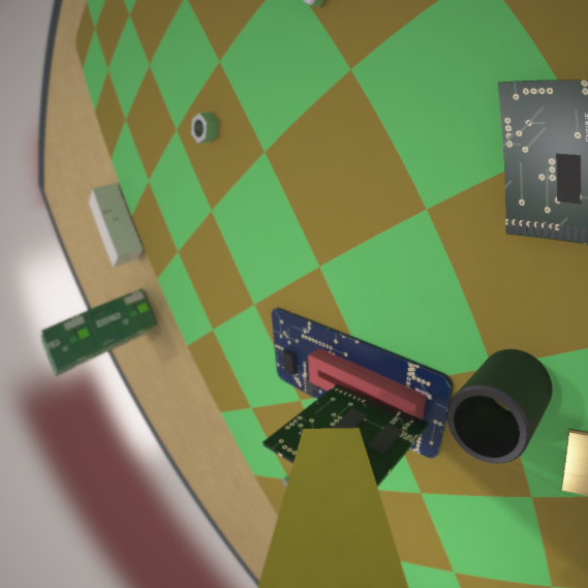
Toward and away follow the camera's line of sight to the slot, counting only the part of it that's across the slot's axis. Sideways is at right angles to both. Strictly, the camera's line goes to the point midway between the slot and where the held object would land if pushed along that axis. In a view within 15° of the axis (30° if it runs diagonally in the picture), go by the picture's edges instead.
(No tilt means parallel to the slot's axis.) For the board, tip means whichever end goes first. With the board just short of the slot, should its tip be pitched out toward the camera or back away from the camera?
Out toward the camera

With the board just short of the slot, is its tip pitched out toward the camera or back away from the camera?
Back away from the camera

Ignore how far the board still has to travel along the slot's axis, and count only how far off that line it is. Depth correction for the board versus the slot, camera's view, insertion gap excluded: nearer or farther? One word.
farther

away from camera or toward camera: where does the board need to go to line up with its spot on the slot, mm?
away from camera, 8.4 mm

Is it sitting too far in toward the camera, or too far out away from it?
Too far in toward the camera

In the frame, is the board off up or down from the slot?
down

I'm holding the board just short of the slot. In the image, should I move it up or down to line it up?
up

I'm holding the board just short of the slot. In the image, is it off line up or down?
down

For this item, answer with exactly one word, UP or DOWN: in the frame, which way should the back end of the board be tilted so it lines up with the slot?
UP

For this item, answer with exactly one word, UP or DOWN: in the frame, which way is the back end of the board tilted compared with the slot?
DOWN

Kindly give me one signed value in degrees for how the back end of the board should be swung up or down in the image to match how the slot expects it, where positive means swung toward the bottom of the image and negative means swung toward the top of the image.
-3°
